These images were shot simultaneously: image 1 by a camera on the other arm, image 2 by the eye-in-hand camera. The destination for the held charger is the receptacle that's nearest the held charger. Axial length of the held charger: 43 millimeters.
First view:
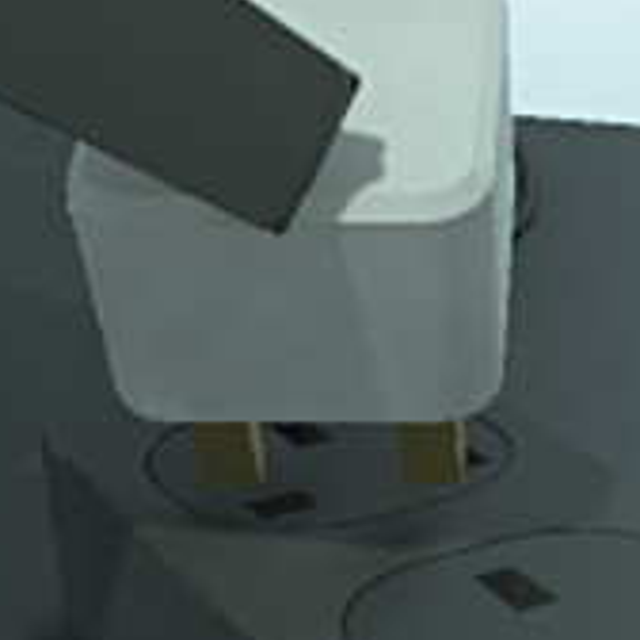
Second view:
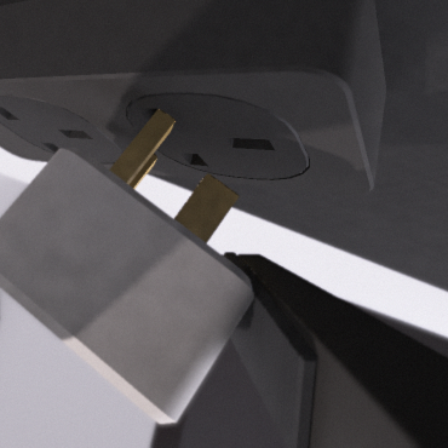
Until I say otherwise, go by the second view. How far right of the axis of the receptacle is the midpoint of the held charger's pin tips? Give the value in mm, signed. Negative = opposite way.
-3.4

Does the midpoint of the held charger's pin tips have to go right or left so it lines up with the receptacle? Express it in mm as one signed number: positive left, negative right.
-3.4

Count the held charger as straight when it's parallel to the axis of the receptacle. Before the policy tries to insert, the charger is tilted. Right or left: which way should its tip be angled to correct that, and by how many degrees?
Left, 20 degrees

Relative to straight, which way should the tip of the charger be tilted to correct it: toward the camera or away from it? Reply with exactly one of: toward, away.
toward

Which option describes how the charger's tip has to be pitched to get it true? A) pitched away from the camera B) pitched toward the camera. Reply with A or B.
B

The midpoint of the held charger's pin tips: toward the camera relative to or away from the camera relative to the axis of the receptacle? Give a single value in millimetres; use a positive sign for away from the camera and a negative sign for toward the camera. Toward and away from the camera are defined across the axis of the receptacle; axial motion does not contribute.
1.5

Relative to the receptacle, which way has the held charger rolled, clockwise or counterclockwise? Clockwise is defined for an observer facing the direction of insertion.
Clockwise
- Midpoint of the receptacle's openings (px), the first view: (330, 453)
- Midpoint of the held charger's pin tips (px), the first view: (342, 416)
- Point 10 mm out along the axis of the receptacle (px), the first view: (325, 368)
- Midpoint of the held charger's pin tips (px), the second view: (192, 164)
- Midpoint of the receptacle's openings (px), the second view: (215, 142)
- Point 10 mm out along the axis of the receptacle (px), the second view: (204, 185)
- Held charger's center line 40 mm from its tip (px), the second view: (76, 320)
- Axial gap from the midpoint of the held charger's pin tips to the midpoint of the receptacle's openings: 5.8 mm
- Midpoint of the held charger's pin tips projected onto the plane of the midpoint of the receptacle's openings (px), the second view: (198, 140)
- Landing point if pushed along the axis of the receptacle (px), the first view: (344, 464)
